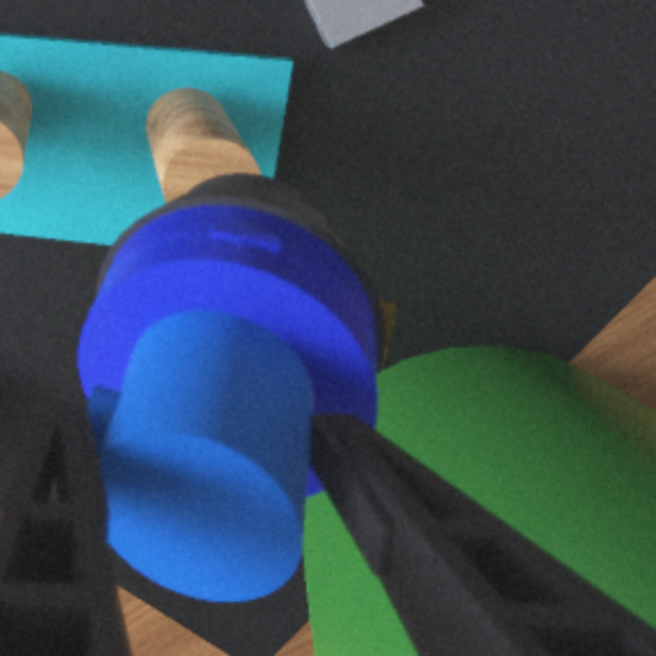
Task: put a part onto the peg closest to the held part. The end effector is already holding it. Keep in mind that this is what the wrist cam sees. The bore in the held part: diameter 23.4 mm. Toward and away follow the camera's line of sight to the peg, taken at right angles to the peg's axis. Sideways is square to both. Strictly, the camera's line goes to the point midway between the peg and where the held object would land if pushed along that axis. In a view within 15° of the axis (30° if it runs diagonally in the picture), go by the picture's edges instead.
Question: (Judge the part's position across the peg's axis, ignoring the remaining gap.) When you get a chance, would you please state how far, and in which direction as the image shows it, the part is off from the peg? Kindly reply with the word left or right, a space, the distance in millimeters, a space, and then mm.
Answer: right 2 mm
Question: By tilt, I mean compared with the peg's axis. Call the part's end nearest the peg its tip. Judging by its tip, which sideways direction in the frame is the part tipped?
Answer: Right
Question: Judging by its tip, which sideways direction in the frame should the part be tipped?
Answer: Left
